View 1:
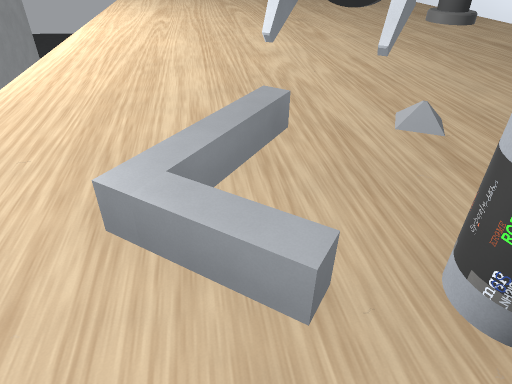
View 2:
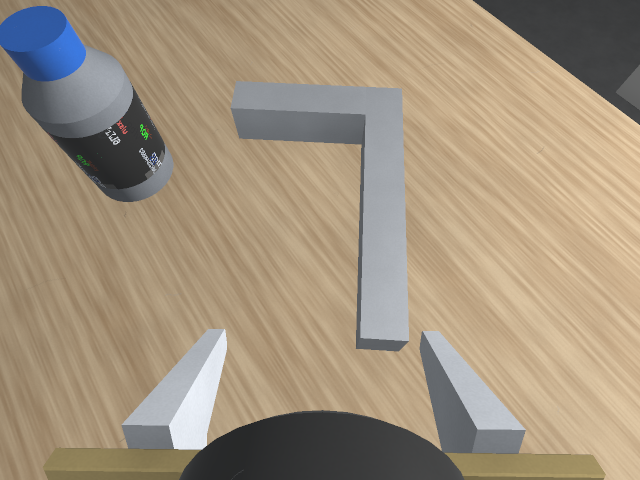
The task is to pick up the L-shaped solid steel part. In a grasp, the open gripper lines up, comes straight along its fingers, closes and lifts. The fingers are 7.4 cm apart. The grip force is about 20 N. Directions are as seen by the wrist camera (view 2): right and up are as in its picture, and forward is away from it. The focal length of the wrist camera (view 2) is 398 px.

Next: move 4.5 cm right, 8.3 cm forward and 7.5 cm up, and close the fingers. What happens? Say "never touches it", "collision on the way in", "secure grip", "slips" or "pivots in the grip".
secure grip

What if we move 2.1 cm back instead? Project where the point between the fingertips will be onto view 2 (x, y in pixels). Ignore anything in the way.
(323, 354)

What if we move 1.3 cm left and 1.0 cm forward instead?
(290, 332)

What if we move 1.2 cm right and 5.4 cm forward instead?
(345, 312)

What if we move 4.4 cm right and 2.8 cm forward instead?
(419, 323)

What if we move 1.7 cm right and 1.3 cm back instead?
(371, 347)

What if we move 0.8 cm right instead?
(343, 338)
